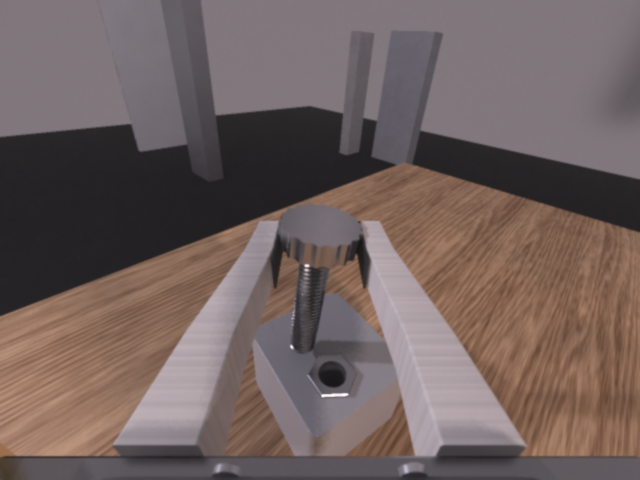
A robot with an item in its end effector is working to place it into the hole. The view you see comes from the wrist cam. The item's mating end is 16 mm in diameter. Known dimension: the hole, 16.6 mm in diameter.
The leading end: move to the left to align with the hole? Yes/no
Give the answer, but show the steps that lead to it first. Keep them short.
Leading end at (302, 343), hole at (332, 373)
Gap along the axis ≈ 3.9 mm
Pushed straight in, it lands at (302, 347)
Its miss has a component of 32.4 px to the left
Scale that way ≈ 1.67 px/mm
Offset = 32.4 / 1.67 = 19.4 mm
=> no
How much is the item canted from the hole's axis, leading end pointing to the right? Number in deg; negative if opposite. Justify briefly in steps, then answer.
Leading end at (302, 343)
50 mm back along its center line: (312, 282)
If it were straight, that would be at (304, 281)
The difference has a component of 7.2 px to the right
At about 1.91 px/mm, that's 7.2 / 1.91 = 3.8 mm
Its back end leans asin(3.8 / 50) = 4° that way, so its leading end points to the left
=> -4
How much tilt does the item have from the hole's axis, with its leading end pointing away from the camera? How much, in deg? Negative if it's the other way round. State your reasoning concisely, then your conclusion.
Leading end at (302, 343)
50 mm back along its center line: (312, 282)
If it were straight, that would be at (304, 281)
The difference has a component of 0.3 px further from the camera
At about 1.28 px/mm, that's 0.3 / 1.28 = 0.2 mm
Its back end leans asin(0.2 / 50) = 0° that way
=> 0
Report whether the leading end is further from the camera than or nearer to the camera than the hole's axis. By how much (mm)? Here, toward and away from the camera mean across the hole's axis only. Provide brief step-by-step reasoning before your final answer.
Leading end at (302, 343), hole at (332, 373)
Gap along the axis ≈ 3.9 mm
Pushed straight in, it lands at (302, 347)
Its miss has a component of 23.4 px further from the camera
Scale that way ≈ 1.48 px/mm
Offset = 23.4 / 1.48 = 15.8 mm
=> further, 15.8 mm
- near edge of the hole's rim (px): (331, 387)
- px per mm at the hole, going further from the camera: 1.6
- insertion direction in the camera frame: [-0.06, 0.83, 0.55]
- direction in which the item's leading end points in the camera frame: [-0.13, 0.83, 0.54]
